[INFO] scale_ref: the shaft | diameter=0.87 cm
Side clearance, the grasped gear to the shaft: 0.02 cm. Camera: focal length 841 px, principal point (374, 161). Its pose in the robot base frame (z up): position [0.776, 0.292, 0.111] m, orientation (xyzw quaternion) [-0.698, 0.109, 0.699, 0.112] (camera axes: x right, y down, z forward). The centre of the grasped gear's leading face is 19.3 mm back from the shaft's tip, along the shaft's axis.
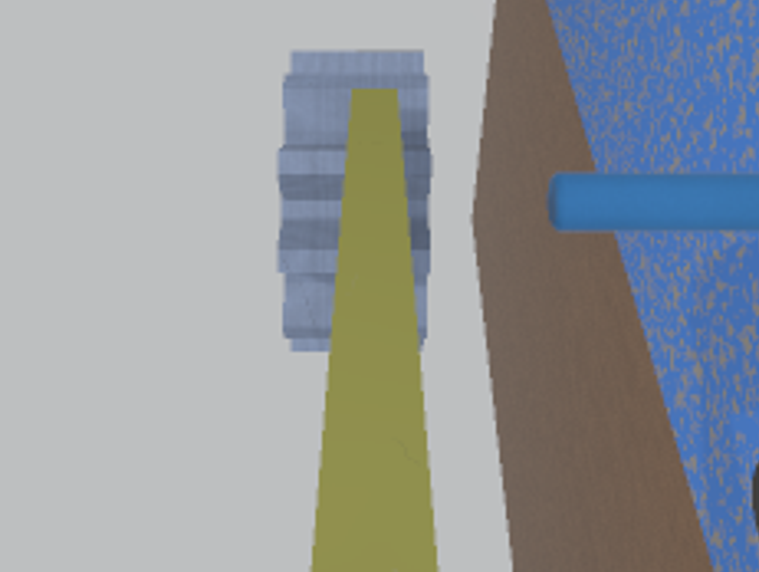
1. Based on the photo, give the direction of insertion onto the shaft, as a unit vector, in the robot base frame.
[0.00, 0.00, -1.00]
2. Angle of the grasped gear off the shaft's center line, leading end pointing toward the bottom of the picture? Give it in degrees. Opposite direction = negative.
0
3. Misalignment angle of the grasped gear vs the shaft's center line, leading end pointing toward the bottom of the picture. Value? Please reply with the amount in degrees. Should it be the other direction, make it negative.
0
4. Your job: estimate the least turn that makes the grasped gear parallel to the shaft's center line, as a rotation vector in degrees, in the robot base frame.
[0, 0, 0]
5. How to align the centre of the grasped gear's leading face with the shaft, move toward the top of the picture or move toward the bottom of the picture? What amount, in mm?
0 mm
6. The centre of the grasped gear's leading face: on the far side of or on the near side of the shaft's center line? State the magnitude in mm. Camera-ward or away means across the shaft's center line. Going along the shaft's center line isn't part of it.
Hard to tell from this view: somewhere between 7 mm to the near side and 3 mm to the far side. A closer look or another angle would help.
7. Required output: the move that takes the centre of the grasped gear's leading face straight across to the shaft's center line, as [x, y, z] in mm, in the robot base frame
[0.0, -0.1, 0.0]
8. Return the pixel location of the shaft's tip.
(552, 201)
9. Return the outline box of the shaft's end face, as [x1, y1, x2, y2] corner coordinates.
[547, 177, 557, 225]
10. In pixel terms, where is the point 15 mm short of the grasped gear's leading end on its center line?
(320, 200)
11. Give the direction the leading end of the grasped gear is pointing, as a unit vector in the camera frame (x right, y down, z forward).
[1.00, 0.00, 0.00]
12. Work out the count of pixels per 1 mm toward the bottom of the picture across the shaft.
6.8
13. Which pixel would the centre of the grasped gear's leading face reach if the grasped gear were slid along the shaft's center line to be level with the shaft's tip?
(552, 200)
